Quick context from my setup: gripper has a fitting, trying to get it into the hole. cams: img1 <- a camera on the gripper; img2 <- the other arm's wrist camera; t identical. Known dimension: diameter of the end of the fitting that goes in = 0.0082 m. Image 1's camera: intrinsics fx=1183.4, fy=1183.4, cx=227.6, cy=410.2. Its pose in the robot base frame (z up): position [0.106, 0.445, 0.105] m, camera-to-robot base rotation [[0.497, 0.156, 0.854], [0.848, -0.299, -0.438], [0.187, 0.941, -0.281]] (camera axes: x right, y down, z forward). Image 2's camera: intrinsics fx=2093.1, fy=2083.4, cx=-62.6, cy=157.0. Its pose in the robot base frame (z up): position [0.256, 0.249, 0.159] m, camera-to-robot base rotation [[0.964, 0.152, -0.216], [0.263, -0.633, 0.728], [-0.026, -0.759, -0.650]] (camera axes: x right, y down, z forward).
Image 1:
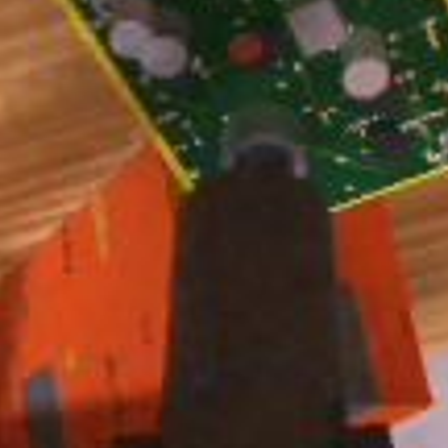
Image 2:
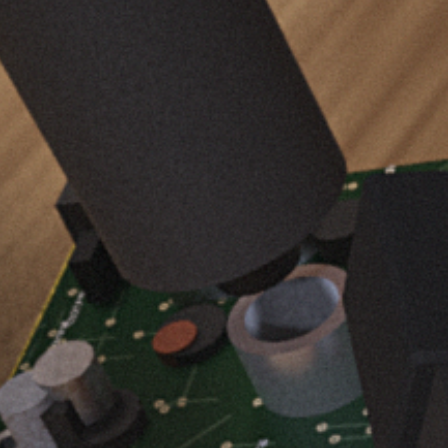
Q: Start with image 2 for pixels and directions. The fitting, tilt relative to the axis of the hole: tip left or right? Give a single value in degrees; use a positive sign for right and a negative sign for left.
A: 2
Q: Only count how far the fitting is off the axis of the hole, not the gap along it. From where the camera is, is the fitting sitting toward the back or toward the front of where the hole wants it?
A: front
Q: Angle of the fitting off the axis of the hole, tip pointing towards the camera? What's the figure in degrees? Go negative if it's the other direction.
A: 3
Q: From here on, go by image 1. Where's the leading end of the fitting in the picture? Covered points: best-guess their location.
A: [252, 202]
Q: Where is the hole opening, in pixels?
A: [264, 168]
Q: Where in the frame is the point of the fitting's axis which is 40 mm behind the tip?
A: [253, 408]
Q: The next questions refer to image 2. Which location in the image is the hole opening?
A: [291, 308]
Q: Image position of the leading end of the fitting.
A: [259, 267]
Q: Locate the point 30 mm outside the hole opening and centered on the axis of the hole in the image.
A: [164, 40]
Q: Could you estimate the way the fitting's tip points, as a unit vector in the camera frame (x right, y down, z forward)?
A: [0.47, 0.78, 0.41]
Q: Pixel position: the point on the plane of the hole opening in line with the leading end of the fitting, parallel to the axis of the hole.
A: [285, 322]
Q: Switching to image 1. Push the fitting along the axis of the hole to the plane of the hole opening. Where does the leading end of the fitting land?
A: [252, 172]
